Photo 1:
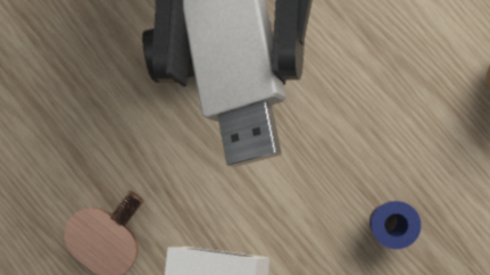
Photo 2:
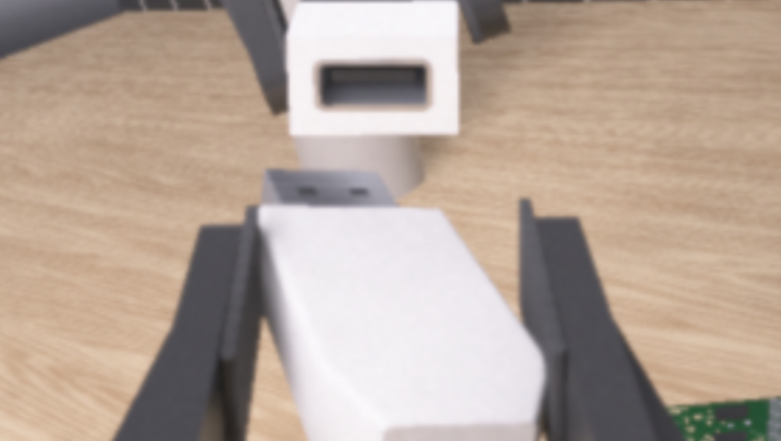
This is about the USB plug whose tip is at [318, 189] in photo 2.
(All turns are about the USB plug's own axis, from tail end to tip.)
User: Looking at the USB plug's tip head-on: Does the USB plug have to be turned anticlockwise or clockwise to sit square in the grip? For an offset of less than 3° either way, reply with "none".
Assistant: clockwise
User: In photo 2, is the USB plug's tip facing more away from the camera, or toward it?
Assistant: away
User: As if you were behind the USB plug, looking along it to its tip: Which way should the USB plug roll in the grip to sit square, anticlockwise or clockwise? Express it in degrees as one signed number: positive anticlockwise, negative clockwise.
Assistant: 8.6
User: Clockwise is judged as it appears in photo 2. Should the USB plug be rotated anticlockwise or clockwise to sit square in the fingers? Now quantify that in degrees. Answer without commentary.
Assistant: anticlockwise, 8.6°
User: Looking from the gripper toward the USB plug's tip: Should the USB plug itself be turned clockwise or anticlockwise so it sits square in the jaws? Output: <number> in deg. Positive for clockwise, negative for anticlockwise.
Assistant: -8.6
